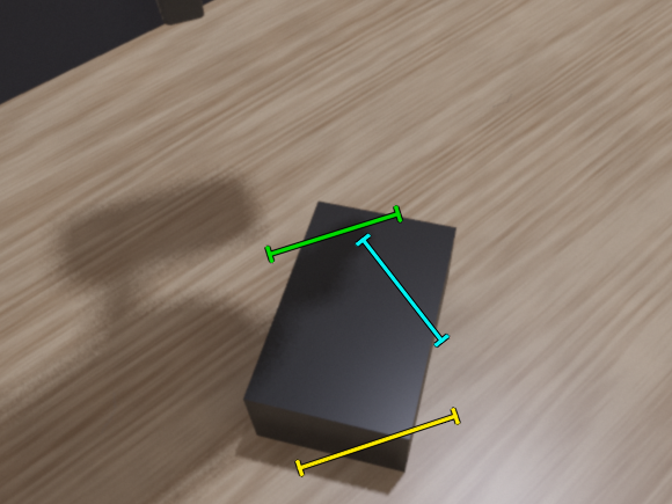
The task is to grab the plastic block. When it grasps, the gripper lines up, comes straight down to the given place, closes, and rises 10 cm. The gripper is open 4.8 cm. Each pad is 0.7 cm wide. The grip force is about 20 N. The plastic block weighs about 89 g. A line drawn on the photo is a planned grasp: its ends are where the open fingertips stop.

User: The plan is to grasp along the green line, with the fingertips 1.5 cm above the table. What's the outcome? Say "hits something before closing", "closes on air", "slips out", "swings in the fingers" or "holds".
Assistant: slips out
